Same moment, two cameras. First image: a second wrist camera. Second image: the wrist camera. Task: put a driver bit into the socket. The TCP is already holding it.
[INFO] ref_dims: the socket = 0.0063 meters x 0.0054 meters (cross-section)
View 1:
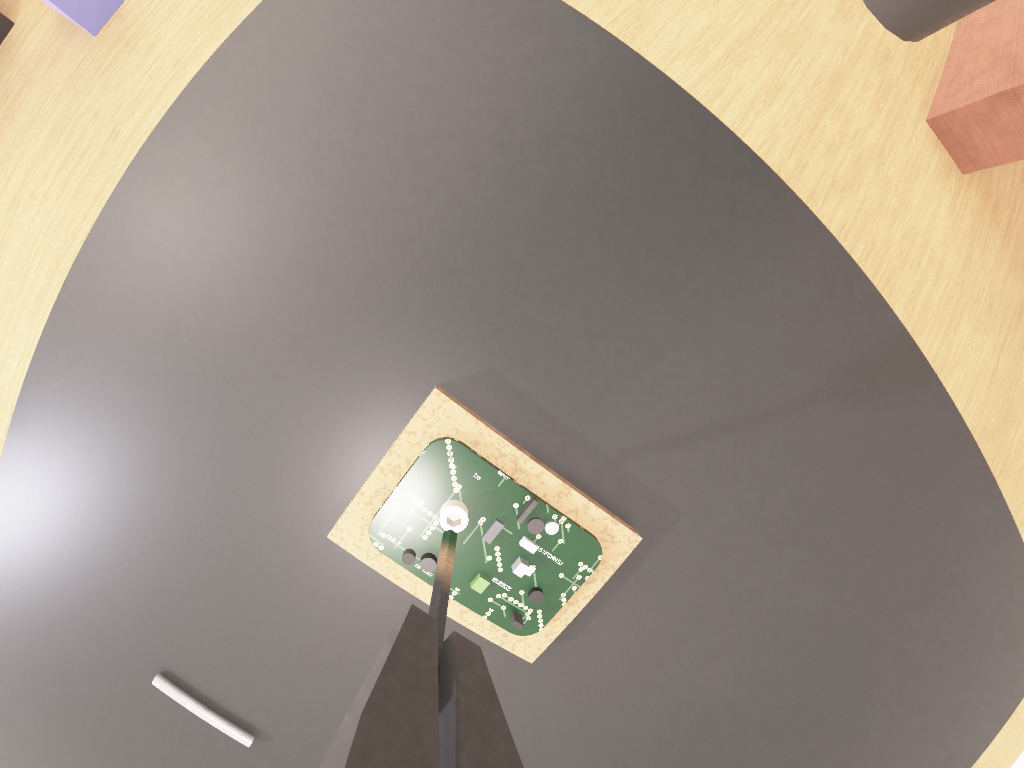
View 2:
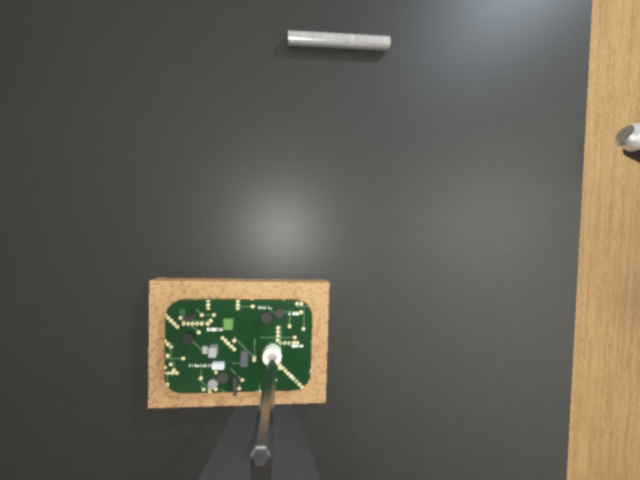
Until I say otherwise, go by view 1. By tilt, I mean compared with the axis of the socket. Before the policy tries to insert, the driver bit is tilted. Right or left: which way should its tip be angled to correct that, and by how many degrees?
Left, 3 degrees
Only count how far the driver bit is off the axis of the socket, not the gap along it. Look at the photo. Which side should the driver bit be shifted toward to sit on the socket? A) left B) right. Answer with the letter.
B
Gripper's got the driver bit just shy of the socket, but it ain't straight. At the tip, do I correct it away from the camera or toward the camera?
Away
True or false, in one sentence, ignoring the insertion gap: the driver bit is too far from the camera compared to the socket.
True, it is too far from the camera.
